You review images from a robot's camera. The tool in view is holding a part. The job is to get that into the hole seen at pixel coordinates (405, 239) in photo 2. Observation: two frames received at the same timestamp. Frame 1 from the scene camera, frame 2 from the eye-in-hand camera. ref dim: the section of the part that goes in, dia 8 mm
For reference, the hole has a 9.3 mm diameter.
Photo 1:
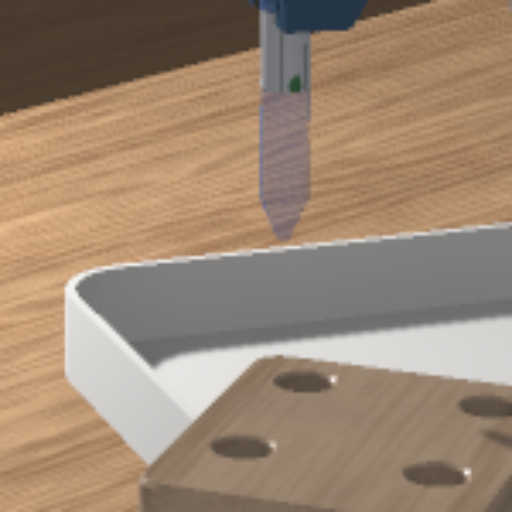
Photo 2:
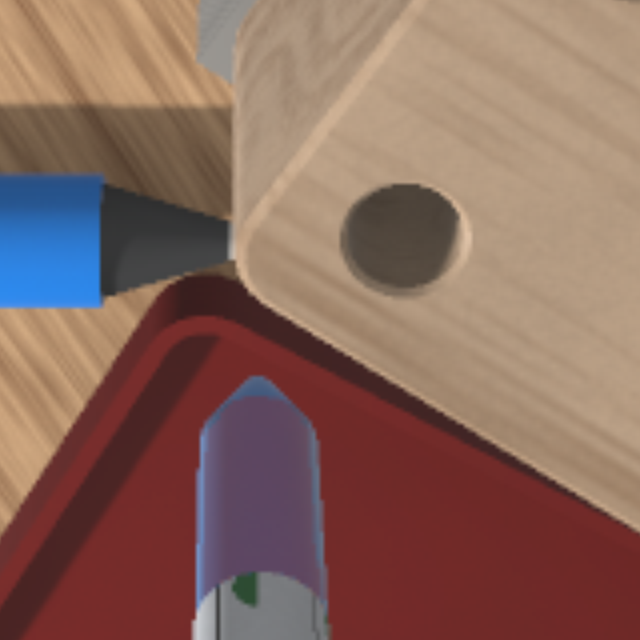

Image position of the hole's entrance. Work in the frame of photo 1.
(305, 381)
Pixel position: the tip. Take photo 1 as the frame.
(283, 239)
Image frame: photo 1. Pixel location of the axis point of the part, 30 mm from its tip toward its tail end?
(285, 61)
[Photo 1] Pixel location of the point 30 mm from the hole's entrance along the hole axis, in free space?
(307, 203)
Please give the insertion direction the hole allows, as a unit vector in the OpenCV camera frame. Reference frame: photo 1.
[0.00, 0.97, 0.24]
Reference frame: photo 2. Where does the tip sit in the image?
(257, 388)
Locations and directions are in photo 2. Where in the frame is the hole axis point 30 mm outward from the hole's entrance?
(438, 462)
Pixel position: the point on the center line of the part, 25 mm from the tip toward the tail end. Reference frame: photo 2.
(261, 620)
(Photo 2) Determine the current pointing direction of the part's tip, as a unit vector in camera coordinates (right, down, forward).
[0.02, -0.28, 0.96]
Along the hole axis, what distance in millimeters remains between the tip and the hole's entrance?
20.3 mm
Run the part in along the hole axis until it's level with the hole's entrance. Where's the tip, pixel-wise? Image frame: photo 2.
(255, 245)
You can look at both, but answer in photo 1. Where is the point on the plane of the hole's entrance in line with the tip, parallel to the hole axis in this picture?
(281, 356)
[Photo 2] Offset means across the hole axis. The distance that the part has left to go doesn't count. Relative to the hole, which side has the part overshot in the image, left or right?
Left
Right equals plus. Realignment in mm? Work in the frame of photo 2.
11.9 mm
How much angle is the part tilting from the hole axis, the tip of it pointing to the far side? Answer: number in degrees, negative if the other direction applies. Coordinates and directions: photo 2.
0
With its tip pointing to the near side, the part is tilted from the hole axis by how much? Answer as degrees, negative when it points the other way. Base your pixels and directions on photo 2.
0
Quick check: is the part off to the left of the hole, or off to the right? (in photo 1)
It's off to the left.
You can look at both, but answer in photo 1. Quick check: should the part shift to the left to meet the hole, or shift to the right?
It should shift to the right.
